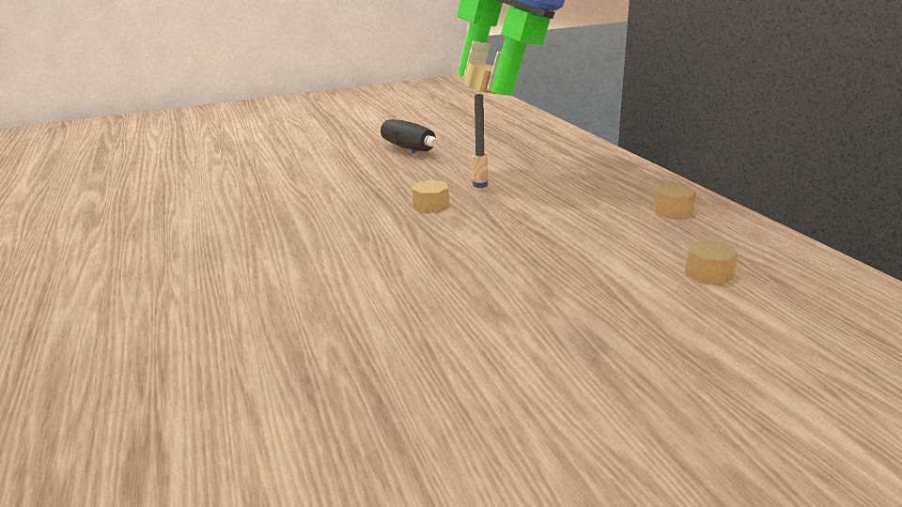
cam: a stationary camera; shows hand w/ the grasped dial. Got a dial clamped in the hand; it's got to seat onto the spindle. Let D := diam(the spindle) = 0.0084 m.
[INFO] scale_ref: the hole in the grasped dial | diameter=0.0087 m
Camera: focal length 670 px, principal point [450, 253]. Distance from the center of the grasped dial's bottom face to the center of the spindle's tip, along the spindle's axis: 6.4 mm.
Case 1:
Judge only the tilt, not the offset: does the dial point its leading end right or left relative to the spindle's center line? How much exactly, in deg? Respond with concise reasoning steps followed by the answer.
Leading end at [480, 88]
10 mm back along its center line: [483, 77]
If it were straight, that would be at [480, 76]
The difference has a component of 3.1 px right
At about 1.1 px/mm, that's 3.1 / 1.1 = 2.8 mm
Its rear end leans asin(2.8 / 10) = 16° that way, so its leading end points left
Final answer: 16° left

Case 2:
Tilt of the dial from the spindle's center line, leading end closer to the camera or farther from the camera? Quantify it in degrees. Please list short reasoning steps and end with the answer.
If it were straight, the dial would be seen about 77° from end-on
It's seen about 79° from end-on
Its rear end leans 79 - 77 = 2° farther from the camera, so its leading end points closer to the camera
Final answer: 2° closer
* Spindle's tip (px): [478, 94]
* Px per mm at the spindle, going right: 1.1
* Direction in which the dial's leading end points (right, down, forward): [-0.24, 0.87, 0.42]
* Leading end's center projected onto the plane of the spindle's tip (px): [481, 95]
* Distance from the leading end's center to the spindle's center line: 2.1 mm
